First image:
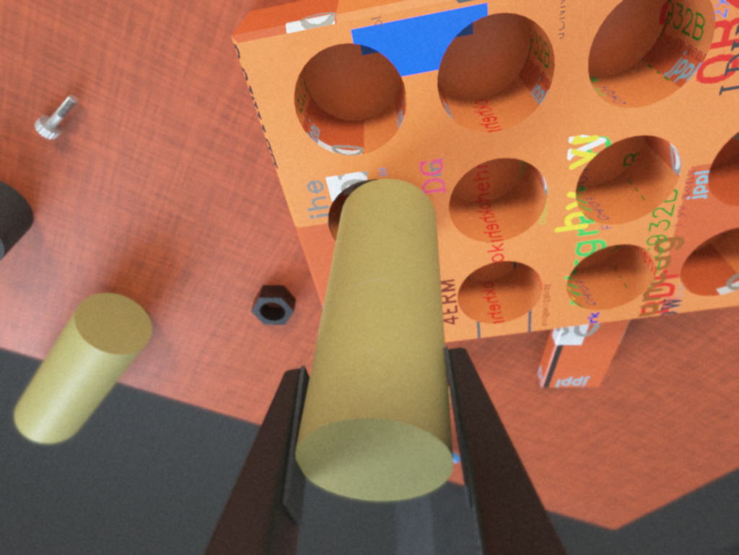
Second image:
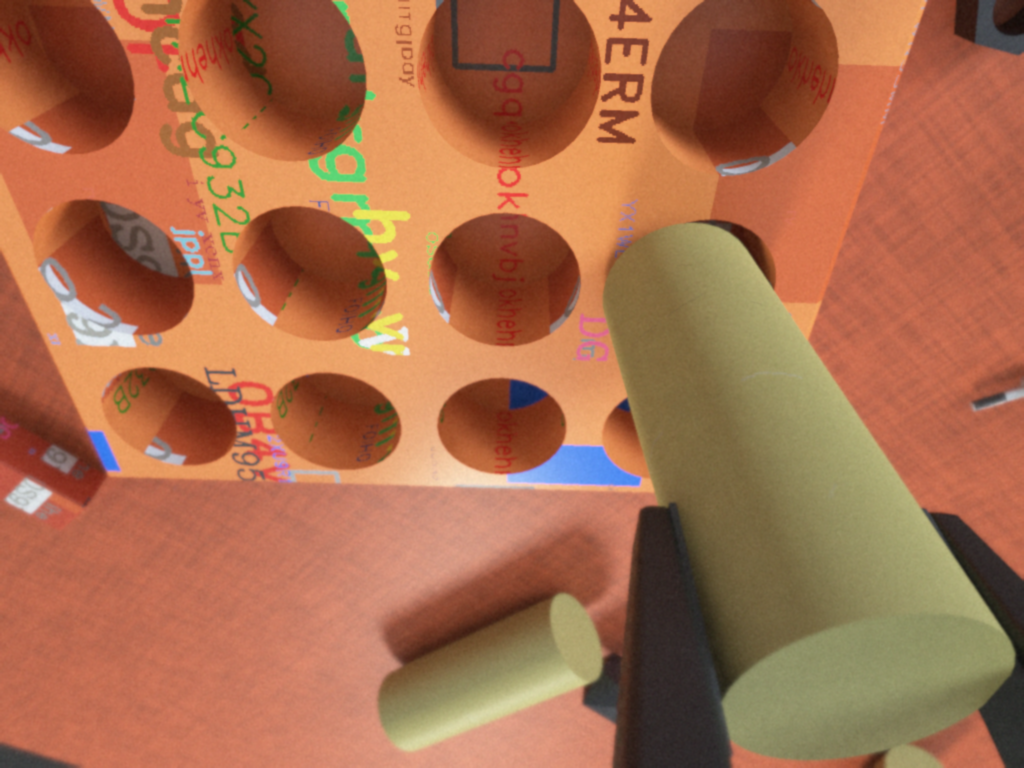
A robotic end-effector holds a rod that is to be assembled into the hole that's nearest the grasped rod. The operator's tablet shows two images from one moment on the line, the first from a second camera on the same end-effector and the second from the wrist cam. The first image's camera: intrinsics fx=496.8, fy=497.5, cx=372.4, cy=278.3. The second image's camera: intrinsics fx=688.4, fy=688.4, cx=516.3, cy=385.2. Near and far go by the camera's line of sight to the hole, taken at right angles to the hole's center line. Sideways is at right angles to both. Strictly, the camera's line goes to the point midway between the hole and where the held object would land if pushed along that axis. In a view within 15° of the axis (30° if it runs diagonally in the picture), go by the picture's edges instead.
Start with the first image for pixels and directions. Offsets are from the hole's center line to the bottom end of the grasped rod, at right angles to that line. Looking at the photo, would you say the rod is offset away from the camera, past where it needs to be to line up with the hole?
No
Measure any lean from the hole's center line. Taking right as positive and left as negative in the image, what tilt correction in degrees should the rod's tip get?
-4°
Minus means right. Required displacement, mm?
4.2 mm
